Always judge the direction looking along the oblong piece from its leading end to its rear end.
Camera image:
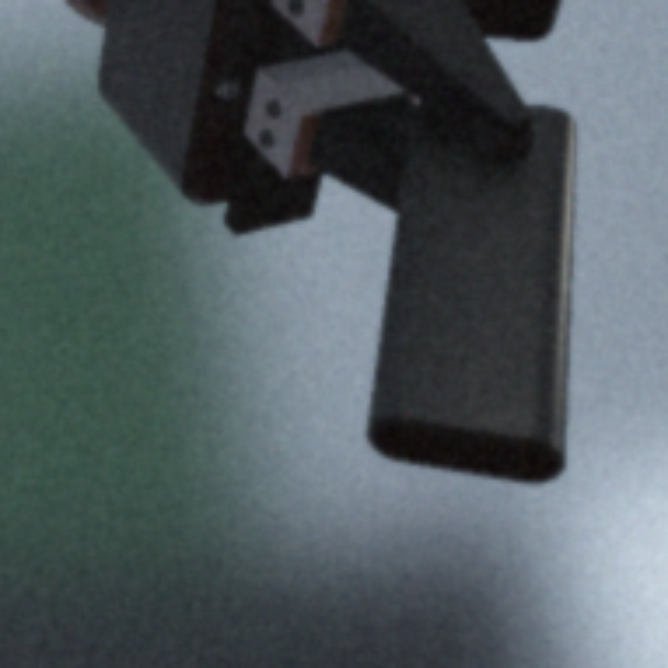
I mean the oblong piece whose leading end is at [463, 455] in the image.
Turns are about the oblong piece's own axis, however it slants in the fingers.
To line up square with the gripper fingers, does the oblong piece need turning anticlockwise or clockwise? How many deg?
Clockwise, 10°

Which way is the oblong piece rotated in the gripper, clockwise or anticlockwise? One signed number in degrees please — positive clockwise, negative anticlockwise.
-10
